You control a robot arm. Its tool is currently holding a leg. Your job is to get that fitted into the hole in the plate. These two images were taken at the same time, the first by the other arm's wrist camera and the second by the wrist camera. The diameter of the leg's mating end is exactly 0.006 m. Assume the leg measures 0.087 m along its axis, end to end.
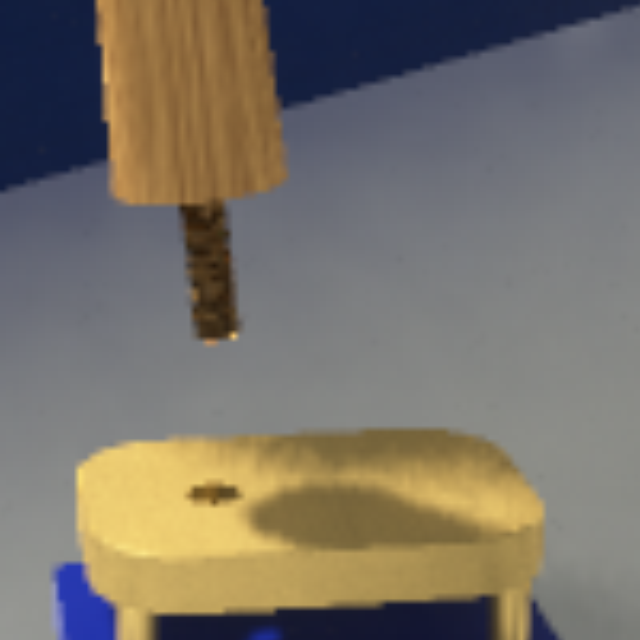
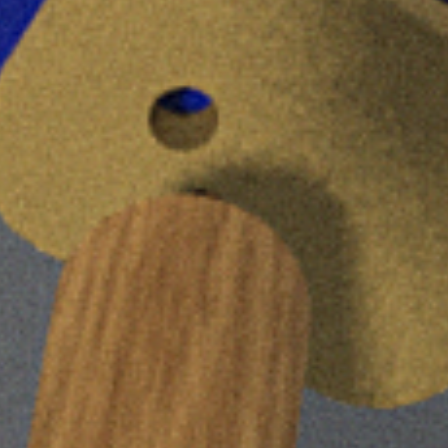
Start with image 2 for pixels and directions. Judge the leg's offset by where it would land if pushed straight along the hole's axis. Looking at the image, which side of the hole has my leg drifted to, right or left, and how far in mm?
Right, 1.4 mm
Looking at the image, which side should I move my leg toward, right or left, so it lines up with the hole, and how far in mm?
Left, 1.4 mm
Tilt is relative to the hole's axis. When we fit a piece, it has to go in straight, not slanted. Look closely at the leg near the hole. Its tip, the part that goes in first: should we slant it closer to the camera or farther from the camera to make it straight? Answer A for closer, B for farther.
A
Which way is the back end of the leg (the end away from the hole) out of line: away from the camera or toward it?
Toward it
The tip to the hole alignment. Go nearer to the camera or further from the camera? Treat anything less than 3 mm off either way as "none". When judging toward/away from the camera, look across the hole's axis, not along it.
none
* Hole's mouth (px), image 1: [214, 493]
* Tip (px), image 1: [217, 334]
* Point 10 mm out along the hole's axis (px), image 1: [213, 421]
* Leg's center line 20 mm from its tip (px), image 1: [199, 177]
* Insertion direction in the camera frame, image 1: [-0.01, 0.90, 0.43]
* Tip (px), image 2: [196, 216]
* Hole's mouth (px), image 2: [183, 119]
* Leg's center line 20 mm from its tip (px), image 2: [181, 321]
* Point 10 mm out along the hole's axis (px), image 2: [182, 167]
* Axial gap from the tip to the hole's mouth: 21.0 mm
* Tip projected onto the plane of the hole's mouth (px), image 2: [197, 110]
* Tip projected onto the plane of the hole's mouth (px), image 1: [218, 489]
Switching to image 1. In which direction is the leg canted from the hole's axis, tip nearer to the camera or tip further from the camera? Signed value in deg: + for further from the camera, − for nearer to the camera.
-2
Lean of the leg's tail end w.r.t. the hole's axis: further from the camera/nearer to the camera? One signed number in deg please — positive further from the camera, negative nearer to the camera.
2
